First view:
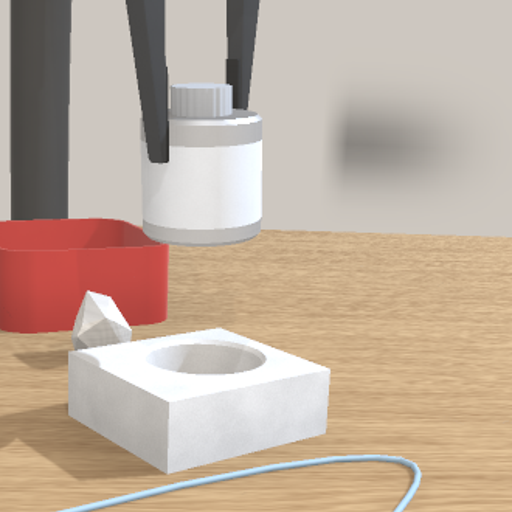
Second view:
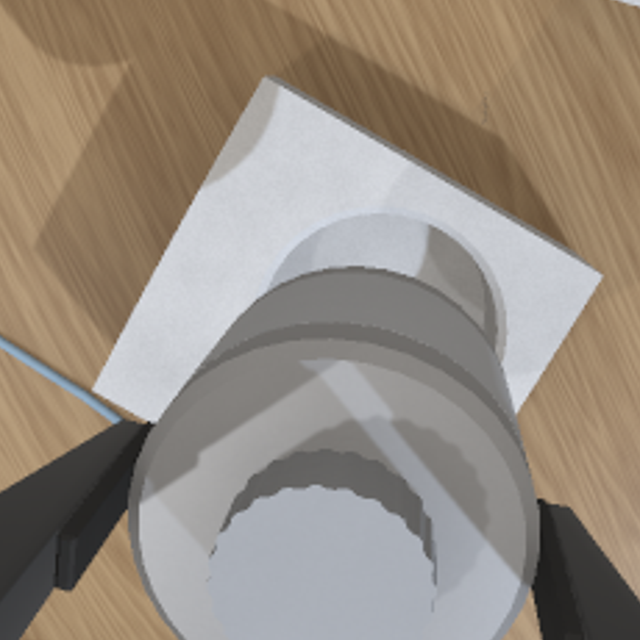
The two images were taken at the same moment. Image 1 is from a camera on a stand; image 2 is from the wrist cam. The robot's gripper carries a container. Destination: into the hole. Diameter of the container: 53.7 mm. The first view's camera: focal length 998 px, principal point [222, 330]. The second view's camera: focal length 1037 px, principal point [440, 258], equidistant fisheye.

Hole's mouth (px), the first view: [203, 355]
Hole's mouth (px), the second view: [379, 333]
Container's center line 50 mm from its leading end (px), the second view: [332, 533]
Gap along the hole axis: 59 mm
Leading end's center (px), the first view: [201, 233]
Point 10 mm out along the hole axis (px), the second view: [380, 344]
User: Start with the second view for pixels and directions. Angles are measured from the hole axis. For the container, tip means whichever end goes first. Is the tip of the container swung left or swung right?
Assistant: It's swung right.
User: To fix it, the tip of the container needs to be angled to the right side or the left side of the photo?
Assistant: It needs to be angled to the left side.
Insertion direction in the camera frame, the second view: [-0.09, -0.18, 0.98]
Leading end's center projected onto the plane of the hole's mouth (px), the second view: [354, 330]
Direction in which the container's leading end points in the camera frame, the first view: [0.00, 0.95, 0.32]
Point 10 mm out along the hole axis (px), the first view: [204, 335]
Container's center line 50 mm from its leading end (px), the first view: [201, 122]
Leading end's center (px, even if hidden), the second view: [356, 414]
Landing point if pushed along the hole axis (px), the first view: [197, 358]
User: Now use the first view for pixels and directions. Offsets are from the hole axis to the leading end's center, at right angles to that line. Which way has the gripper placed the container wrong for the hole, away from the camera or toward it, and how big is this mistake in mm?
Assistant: Toward the camera, 5 mm.
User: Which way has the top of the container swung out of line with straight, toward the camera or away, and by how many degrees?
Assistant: Toward the camera, 4°
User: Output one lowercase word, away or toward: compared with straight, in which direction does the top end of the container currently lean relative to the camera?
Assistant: toward
